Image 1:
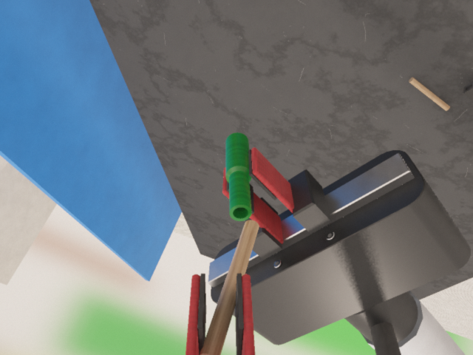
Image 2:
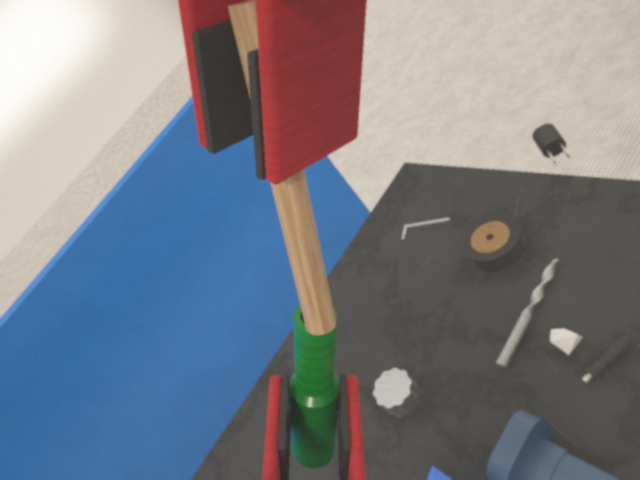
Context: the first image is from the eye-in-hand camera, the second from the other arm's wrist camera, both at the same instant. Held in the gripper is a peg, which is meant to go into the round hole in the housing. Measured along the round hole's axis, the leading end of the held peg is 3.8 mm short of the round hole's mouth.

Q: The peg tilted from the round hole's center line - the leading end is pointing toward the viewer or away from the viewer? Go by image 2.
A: Toward
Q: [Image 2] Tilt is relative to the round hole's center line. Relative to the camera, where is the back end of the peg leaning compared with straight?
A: Away from the camera
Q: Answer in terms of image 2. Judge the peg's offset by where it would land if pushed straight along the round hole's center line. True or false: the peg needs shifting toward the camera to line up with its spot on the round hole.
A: False
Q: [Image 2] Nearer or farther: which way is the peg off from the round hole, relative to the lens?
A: Nearer
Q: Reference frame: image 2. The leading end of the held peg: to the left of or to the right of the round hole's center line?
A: Right
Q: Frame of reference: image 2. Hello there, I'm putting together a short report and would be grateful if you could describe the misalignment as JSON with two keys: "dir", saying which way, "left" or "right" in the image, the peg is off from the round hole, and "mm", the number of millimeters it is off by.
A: {"dir": "right", "mm": 1.3}
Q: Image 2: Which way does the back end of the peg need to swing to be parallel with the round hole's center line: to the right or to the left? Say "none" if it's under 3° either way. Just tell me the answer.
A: Right
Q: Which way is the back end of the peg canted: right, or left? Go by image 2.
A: It's canted left.
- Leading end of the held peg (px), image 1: (251, 225)
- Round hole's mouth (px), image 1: (240, 213)
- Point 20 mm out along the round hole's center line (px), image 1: (242, 247)
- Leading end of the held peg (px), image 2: (321, 325)
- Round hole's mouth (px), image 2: (315, 315)
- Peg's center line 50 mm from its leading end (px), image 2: (267, 88)
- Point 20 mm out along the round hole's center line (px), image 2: (316, 248)
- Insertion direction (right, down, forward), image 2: [-0.01, 0.76, 0.65]
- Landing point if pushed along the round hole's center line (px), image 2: (320, 336)
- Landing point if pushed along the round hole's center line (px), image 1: (251, 219)
